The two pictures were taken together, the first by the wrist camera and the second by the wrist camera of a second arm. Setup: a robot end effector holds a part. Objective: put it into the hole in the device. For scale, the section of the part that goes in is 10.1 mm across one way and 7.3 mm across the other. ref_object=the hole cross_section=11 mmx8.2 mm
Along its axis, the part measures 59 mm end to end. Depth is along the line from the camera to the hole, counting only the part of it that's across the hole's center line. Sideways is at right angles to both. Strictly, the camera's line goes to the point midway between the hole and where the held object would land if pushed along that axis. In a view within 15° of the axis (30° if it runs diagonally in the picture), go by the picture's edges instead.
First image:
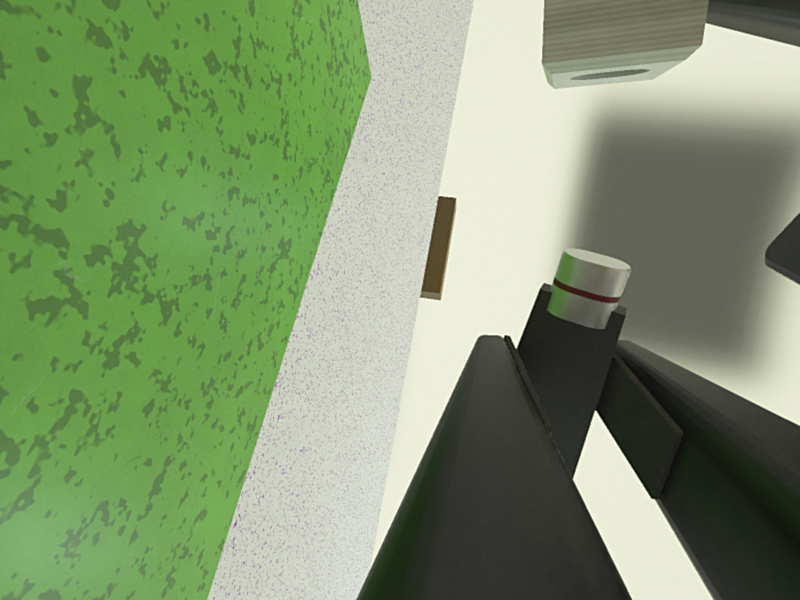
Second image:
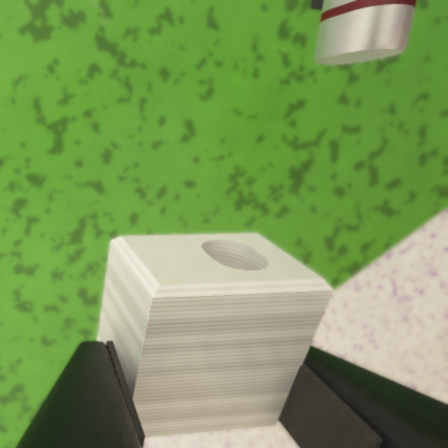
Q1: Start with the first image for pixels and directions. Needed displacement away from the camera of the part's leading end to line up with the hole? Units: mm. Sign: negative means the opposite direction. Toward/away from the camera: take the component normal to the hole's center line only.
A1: 9
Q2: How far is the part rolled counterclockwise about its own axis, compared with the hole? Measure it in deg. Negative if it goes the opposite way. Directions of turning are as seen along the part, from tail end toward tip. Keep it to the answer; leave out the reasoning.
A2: 8
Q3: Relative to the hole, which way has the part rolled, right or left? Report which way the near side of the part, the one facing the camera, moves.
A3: Left
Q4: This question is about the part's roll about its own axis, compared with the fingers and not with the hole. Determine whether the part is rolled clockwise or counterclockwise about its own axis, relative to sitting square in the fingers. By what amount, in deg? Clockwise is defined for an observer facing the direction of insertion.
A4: Counterclockwise, 27°
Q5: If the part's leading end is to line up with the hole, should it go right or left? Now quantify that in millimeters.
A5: Left, 1 mm
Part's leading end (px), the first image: (596, 258)
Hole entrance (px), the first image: (608, 74)
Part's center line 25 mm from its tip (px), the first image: (548, 393)
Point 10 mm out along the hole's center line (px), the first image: (602, 144)
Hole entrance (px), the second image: (234, 254)
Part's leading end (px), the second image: (356, 57)
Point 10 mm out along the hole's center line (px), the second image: (253, 188)
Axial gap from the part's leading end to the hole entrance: 26 mm
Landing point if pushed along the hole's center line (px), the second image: (287, 252)
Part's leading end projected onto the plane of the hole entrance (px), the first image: (613, 67)
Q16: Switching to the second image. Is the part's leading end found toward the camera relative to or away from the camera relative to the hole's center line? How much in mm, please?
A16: Away, 6 mm
